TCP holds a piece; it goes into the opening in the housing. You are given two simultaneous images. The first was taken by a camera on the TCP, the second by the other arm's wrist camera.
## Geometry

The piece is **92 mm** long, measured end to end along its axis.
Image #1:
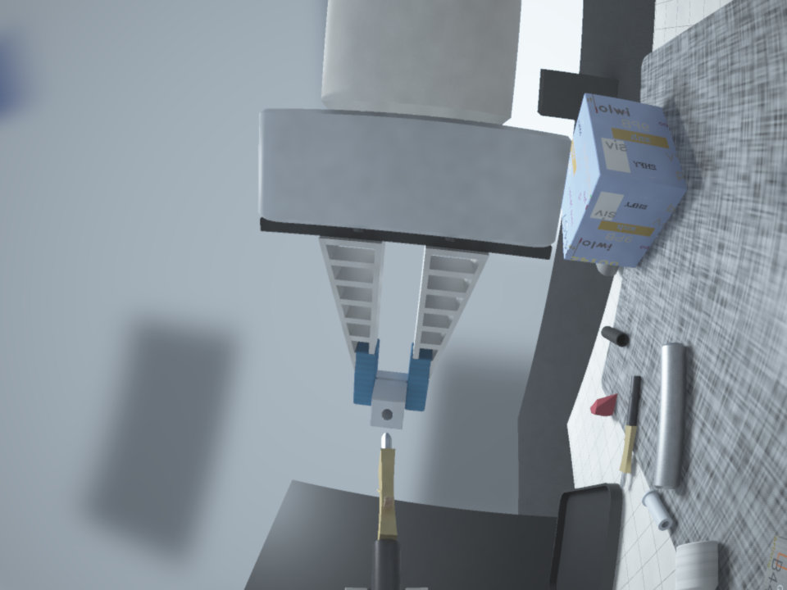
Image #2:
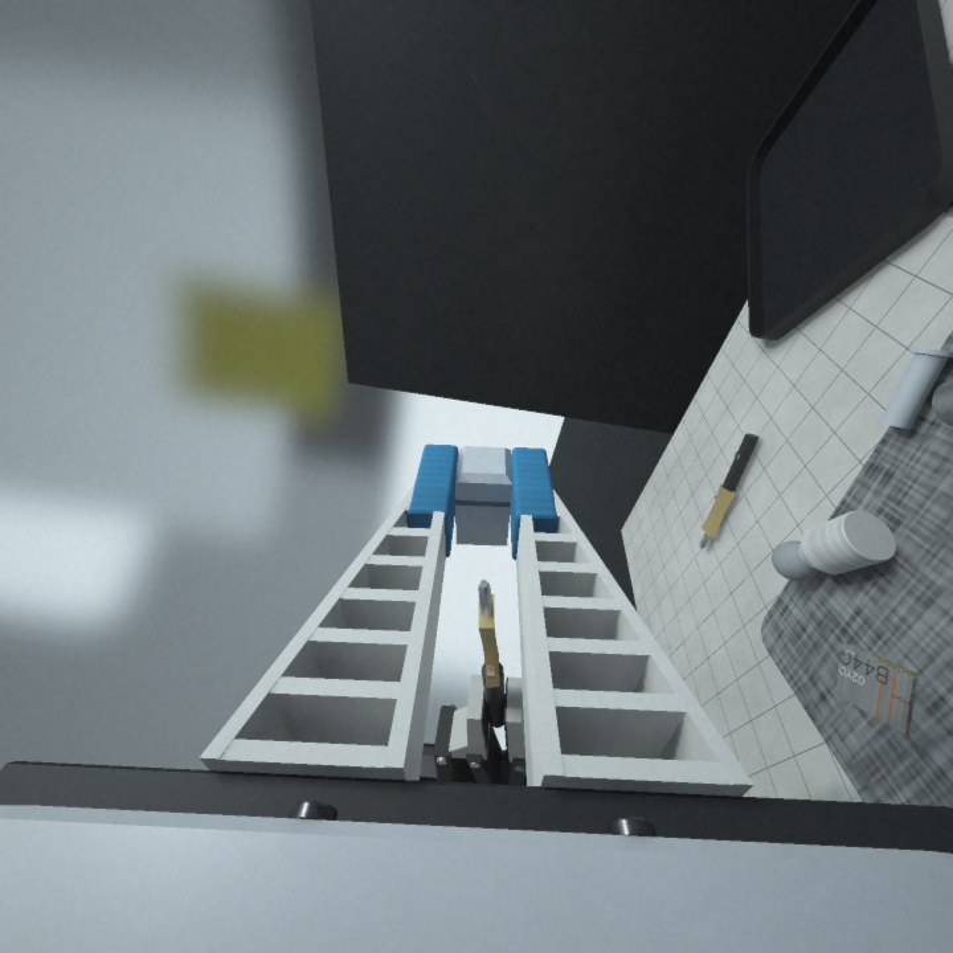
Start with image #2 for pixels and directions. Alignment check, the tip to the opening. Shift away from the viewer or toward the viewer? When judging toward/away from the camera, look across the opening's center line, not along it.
Away
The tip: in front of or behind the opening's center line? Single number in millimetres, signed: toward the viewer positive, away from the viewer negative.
+5.3
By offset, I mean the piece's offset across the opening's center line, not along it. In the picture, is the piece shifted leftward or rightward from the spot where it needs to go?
It's shifted rightward.
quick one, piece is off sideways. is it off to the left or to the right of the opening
to the right
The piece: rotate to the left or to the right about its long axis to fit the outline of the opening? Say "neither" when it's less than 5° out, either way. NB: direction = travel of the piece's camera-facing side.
neither
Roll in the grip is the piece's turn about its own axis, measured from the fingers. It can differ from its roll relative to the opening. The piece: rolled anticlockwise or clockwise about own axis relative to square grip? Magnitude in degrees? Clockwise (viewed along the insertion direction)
Clockwise, 5°
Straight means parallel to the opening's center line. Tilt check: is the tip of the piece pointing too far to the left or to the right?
left
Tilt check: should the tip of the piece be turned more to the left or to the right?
right
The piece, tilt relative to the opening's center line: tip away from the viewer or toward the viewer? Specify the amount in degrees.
Toward, 1°
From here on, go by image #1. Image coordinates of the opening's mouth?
(387, 414)
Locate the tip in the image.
(386, 435)
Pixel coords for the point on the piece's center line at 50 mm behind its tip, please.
(386, 542)
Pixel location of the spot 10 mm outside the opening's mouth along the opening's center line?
(384, 429)
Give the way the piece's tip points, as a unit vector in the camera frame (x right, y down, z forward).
[0.00, -0.44, 0.90]
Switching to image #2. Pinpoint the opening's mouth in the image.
(482, 526)
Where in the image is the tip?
(483, 583)
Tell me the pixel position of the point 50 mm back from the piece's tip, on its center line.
(492, 668)
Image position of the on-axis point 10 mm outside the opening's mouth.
(481, 550)
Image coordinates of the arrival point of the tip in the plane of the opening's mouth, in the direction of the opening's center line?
(485, 539)
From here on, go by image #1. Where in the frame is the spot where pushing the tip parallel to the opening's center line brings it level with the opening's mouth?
(390, 405)
